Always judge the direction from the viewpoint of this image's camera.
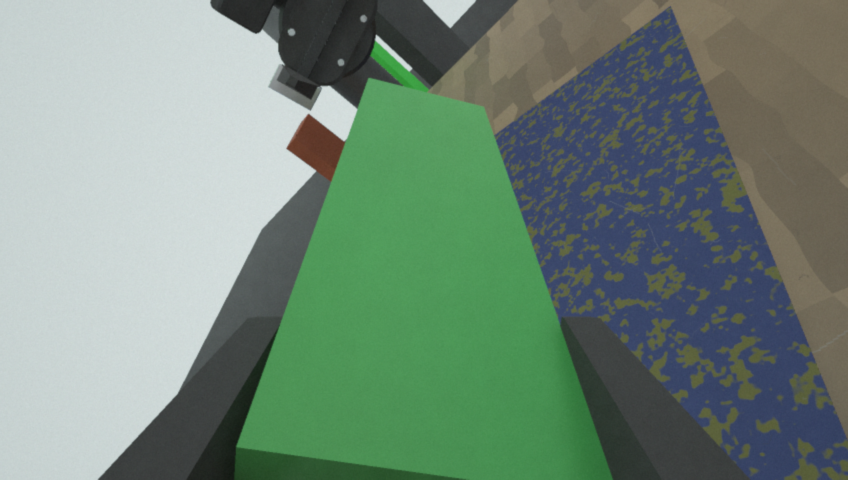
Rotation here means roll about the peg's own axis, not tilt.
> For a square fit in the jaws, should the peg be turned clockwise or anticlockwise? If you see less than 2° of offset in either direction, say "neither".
anticlockwise
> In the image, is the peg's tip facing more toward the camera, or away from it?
away
